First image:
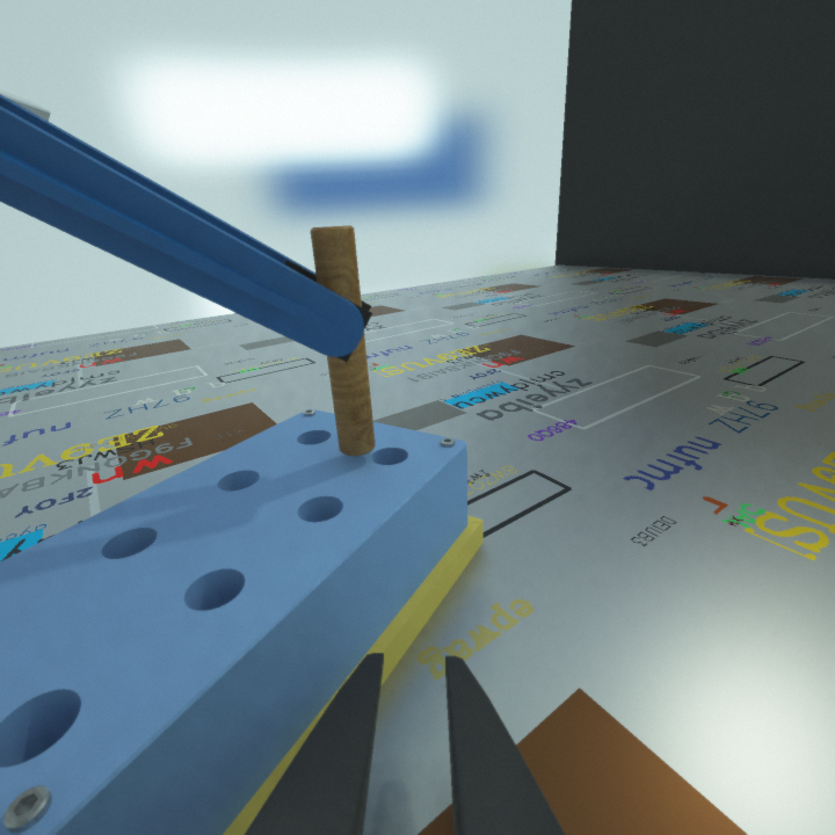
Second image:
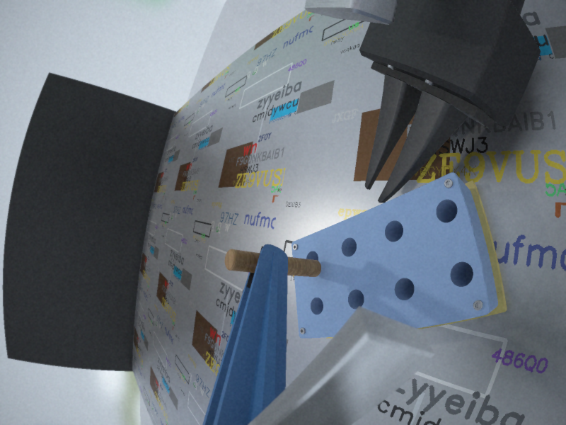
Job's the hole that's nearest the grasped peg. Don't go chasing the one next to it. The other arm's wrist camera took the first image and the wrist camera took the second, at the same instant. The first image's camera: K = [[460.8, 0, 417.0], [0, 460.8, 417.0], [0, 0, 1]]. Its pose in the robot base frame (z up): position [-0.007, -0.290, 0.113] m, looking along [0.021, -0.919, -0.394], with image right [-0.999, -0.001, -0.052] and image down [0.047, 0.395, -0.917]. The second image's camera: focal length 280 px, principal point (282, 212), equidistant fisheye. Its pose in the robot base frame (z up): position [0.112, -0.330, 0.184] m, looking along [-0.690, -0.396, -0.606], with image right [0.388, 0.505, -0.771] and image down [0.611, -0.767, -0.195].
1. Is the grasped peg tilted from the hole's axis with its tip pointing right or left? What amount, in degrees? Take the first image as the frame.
0°
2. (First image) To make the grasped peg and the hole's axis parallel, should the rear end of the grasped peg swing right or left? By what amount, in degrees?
0°
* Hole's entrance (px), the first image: (389, 455)
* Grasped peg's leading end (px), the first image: (357, 448)
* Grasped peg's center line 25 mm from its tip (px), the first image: (348, 373)
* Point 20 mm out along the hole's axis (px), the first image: (384, 398)
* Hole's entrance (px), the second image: (312, 259)
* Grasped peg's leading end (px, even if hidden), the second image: (315, 268)
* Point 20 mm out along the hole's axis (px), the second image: (290, 256)
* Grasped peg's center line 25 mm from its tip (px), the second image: (287, 266)
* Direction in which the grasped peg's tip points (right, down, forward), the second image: [0.77, 0.19, 0.61]
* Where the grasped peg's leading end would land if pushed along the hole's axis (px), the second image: (319, 268)
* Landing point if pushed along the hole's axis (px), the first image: (358, 458)
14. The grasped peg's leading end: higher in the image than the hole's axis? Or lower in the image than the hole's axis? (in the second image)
Lower
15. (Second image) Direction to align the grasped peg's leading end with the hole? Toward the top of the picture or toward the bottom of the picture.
Up
